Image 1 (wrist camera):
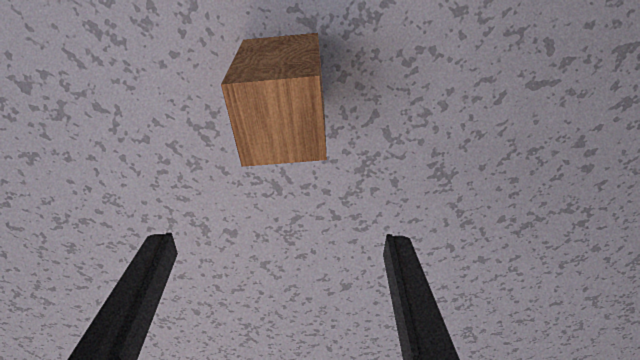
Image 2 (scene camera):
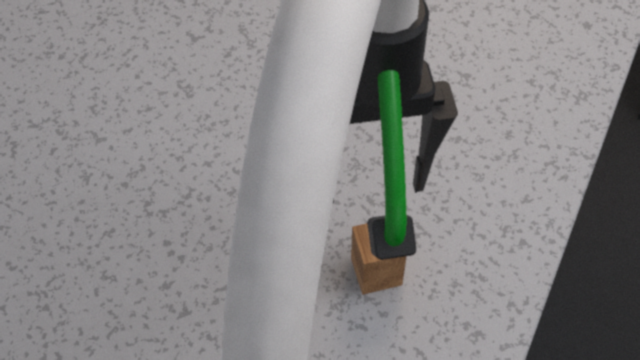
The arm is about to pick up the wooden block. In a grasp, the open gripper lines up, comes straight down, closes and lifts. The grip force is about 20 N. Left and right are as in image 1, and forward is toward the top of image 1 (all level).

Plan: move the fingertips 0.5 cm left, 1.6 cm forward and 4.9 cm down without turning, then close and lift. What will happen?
The fingers miss it, and close on air.

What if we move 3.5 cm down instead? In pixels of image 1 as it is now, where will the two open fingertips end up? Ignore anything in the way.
(200, 180) and (371, 181)

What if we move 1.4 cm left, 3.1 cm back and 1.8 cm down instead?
(170, 263) and (336, 264)
